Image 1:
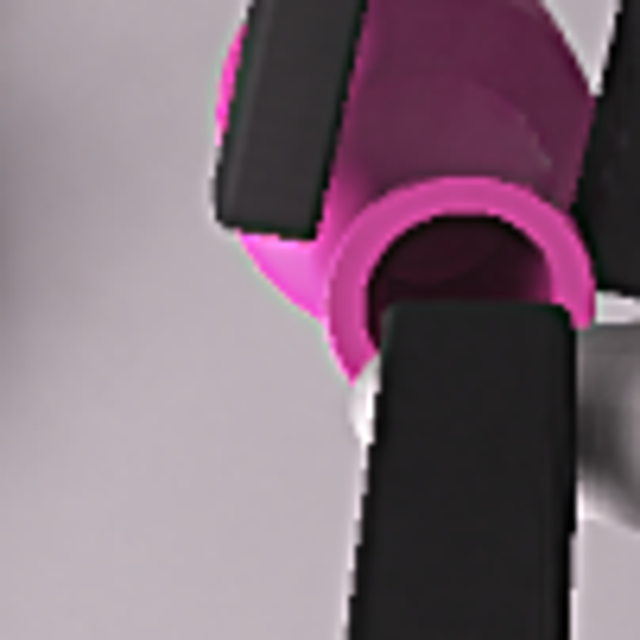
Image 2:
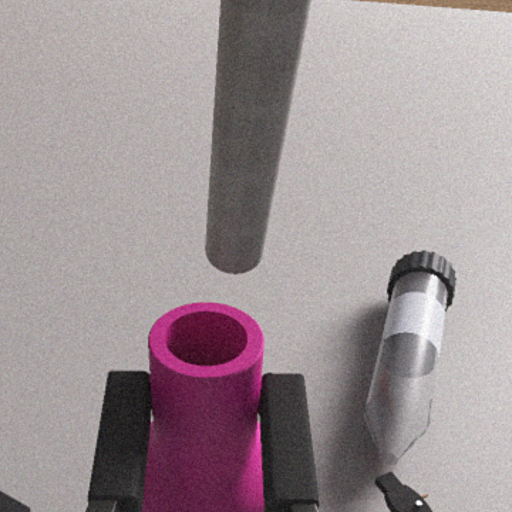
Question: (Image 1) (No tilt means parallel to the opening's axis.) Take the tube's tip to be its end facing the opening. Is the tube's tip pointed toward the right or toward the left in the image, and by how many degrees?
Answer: Toward the left, 8°
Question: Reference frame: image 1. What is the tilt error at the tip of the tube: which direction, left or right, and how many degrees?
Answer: Left, 8°
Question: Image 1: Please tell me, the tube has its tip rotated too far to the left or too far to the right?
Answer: Too far to the left.
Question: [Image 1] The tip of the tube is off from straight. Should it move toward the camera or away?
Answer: toward
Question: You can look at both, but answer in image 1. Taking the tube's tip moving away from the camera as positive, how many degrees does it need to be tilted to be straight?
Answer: -20°
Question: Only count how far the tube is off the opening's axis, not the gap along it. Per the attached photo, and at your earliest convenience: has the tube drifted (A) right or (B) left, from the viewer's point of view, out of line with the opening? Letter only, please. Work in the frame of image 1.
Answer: B
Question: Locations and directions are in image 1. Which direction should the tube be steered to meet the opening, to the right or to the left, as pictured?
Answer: It should be steered to the right.
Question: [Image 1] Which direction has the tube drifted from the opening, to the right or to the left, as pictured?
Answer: It has drifted to the left.
